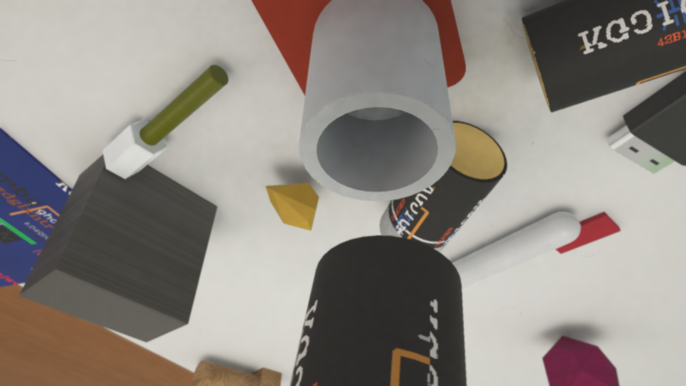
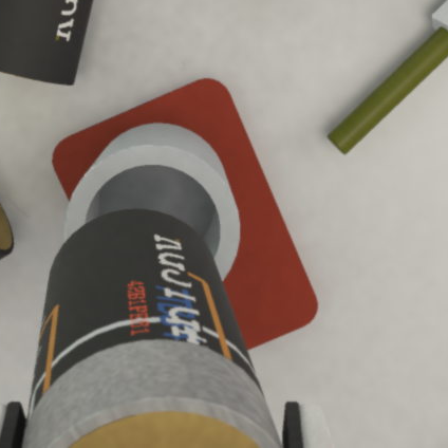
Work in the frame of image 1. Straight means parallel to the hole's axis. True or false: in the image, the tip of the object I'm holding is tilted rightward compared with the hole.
True

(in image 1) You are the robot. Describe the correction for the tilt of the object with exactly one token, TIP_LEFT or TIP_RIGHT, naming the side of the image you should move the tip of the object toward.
TIP_LEFT

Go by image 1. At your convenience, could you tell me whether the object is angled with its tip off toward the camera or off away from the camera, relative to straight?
Away

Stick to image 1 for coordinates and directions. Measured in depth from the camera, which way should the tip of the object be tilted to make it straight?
Toward the camera

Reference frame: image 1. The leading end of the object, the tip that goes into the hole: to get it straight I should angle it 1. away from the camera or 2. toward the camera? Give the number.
2

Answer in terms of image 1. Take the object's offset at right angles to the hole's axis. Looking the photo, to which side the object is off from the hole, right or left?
Right
